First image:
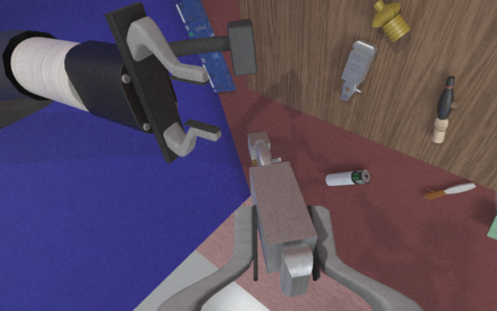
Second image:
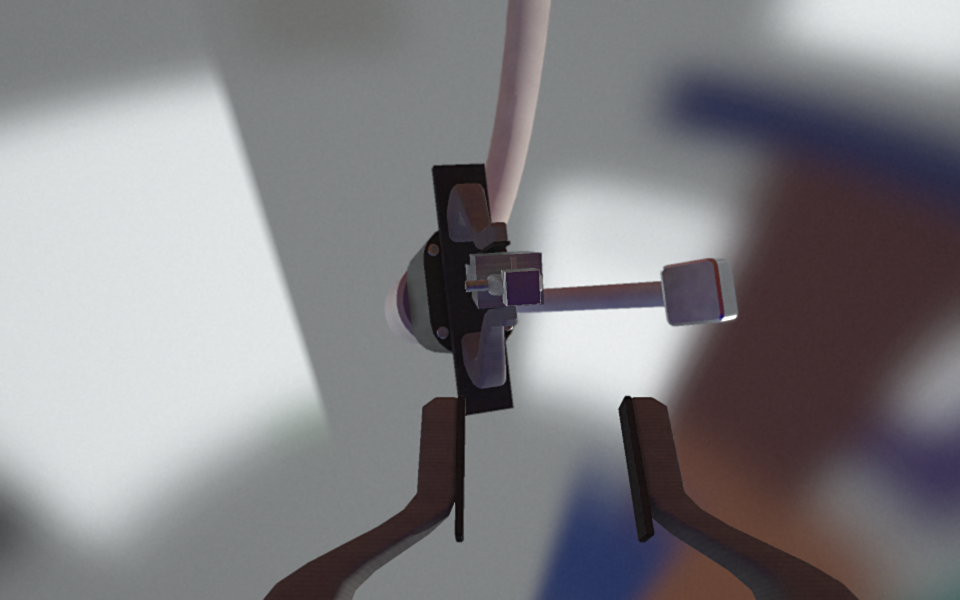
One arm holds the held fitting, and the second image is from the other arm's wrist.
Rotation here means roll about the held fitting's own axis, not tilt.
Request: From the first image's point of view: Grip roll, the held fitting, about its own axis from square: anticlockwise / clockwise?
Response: Anticlockwise
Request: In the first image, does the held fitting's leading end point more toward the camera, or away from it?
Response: Away
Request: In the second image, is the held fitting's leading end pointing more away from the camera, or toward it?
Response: Toward
